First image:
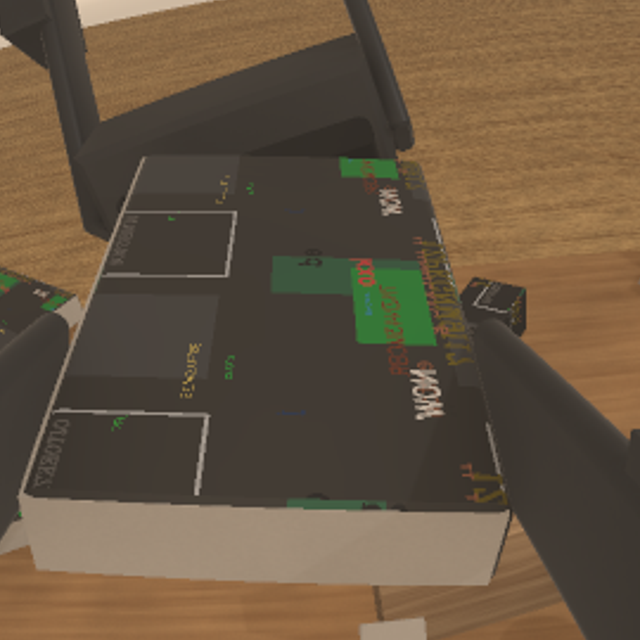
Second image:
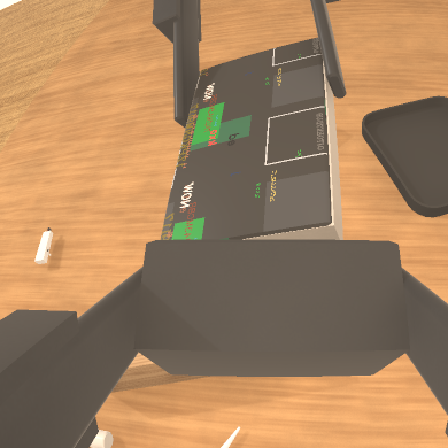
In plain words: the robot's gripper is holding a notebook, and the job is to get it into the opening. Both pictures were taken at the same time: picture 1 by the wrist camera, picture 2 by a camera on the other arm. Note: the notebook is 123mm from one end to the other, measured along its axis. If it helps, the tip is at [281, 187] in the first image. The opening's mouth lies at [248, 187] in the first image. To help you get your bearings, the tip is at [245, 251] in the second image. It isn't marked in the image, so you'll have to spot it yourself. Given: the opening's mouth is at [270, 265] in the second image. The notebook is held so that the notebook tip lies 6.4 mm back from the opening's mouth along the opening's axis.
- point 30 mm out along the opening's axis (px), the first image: [243, 231]
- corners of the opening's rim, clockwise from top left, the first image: [111, 200], [367, 113], [388, 179], [139, 259]
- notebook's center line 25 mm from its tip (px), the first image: [279, 231]
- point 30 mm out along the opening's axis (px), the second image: [270, 198]
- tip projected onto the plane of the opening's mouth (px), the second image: [245, 266]
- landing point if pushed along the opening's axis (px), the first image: [281, 178]
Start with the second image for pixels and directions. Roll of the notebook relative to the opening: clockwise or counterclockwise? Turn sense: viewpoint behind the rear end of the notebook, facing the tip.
clockwise
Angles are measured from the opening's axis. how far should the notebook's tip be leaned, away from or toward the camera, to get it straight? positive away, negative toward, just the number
+4°
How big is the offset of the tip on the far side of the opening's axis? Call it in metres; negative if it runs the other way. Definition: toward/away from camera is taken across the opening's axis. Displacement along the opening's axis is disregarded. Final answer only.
+0.001
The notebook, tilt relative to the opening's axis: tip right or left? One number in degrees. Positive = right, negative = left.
-2
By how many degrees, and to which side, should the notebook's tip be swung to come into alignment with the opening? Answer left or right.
2 degrees, right
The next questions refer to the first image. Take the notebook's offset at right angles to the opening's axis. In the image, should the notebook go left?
Yes
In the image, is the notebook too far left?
No
